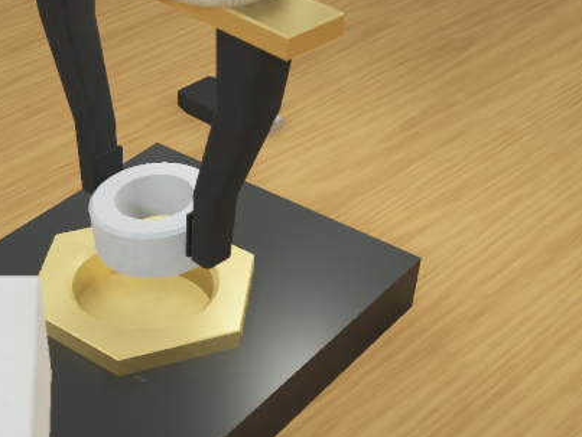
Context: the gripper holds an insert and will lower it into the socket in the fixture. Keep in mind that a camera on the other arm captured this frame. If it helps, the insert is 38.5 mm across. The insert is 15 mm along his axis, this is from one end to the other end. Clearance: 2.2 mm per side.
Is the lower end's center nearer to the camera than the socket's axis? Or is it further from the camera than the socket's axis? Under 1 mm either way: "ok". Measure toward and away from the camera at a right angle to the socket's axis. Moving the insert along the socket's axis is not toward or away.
Further
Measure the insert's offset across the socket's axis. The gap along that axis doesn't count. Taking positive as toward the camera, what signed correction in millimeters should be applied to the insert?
+5.0 mm
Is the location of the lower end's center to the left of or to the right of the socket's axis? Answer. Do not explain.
Right
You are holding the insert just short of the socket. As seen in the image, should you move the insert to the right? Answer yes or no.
No
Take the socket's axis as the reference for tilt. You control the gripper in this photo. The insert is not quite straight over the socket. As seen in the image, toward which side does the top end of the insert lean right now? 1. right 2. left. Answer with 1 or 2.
2
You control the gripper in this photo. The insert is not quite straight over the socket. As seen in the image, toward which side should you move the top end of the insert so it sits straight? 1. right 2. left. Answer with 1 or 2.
1
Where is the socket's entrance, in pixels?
(142, 279)
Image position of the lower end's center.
(159, 238)
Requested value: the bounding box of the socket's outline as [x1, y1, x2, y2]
[72, 237, 213, 325]
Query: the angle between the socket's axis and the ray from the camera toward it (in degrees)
52
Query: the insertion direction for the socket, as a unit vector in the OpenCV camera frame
[0.00, 0.74, 0.67]
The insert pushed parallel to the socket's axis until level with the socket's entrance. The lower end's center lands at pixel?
(159, 269)
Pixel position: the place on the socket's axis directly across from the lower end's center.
(142, 248)
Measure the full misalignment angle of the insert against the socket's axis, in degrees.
6
